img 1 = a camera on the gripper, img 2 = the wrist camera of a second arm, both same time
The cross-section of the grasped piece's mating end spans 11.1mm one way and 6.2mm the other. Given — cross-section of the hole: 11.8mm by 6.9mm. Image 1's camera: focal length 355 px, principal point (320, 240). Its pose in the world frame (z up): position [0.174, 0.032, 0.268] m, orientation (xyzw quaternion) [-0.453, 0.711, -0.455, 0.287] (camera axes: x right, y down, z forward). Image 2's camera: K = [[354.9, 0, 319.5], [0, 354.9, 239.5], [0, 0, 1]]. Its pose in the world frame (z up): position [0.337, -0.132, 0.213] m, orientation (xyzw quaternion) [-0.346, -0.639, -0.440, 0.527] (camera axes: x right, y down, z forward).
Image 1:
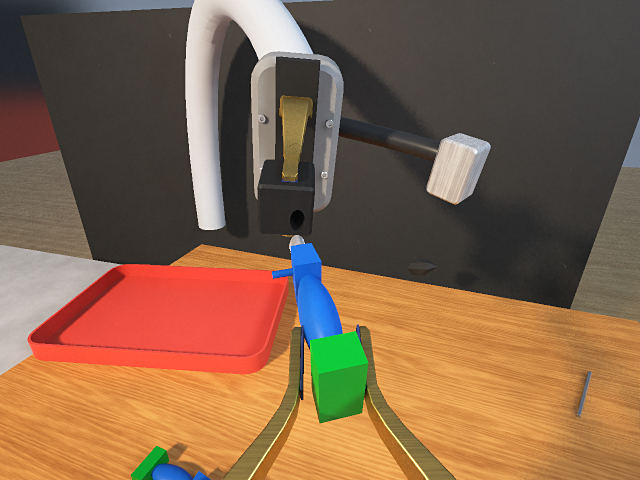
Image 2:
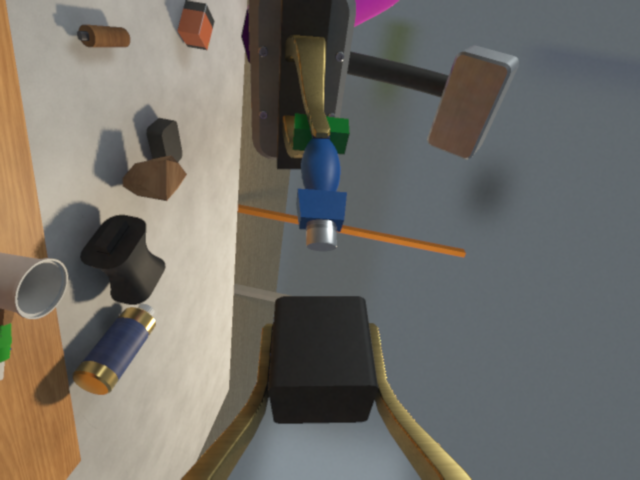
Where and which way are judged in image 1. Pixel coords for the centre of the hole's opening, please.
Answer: (297, 220)
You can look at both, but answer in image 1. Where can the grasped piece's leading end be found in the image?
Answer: (297, 245)
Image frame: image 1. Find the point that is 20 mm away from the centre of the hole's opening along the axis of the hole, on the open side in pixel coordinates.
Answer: (295, 247)
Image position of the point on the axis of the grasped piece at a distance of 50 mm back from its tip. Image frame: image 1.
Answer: (328, 349)
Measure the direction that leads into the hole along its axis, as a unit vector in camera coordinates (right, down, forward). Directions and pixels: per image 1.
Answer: [-0.02, -0.60, 0.80]
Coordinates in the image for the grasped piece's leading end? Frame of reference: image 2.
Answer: (321, 247)
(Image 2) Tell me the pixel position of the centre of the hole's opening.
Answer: (307, 307)
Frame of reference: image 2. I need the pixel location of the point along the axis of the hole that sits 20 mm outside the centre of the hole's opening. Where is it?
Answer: (307, 259)
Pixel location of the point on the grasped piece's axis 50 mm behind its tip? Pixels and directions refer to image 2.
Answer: (320, 149)
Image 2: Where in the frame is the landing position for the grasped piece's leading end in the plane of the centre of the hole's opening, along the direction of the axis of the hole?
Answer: (324, 306)
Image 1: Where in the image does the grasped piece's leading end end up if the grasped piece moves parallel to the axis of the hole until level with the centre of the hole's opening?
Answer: (299, 211)
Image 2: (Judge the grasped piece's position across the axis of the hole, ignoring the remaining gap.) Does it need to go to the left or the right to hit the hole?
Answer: left
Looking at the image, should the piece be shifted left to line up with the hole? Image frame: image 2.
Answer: Yes
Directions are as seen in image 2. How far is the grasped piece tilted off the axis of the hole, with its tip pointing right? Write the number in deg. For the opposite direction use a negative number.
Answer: -1
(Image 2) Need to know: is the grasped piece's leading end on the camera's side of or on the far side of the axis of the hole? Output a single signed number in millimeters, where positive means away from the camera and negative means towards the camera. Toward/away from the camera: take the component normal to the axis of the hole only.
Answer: -0.3
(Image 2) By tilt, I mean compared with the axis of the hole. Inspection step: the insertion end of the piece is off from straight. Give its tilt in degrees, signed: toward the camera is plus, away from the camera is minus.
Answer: -12°
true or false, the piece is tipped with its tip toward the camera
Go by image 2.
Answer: false
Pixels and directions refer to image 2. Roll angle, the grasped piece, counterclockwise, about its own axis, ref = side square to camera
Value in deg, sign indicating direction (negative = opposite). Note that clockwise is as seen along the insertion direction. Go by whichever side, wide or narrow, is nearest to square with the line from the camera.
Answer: 8
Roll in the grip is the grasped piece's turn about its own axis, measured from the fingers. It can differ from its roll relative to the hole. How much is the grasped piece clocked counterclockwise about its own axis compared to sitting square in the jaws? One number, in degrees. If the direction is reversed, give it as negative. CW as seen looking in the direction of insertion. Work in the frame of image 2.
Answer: 1
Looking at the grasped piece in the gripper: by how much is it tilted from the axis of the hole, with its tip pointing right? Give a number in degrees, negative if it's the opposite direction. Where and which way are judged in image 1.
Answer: -12
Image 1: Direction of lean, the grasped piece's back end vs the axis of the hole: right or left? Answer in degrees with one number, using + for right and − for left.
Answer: 12
